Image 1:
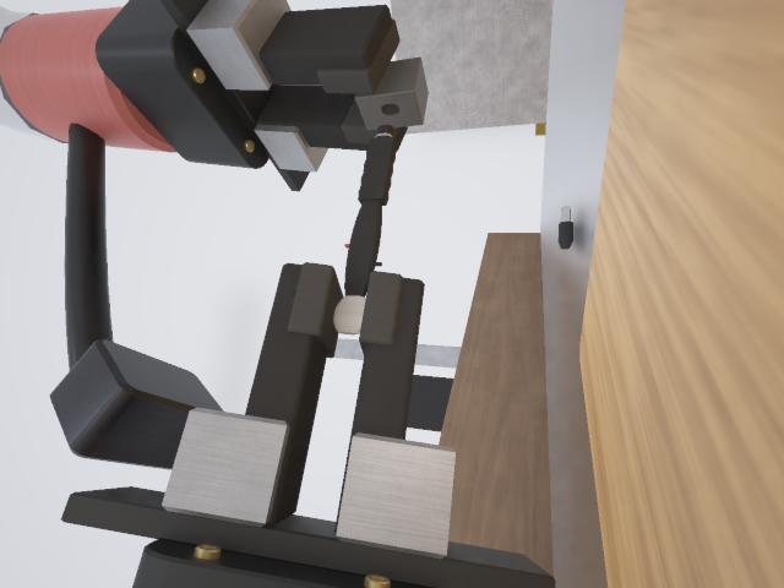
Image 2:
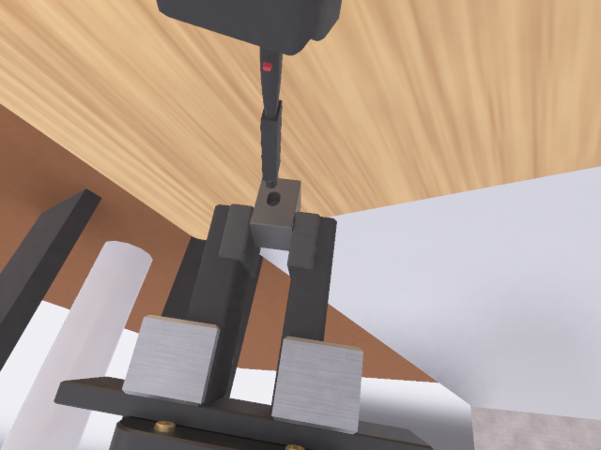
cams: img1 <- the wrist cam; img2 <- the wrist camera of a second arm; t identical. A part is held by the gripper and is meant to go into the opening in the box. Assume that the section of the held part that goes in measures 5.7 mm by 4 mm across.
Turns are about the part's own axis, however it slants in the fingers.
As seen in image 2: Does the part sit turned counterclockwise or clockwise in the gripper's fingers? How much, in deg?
17 degrees counterclockwise
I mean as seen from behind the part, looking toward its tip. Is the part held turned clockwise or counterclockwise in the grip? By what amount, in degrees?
17 degrees counterclockwise
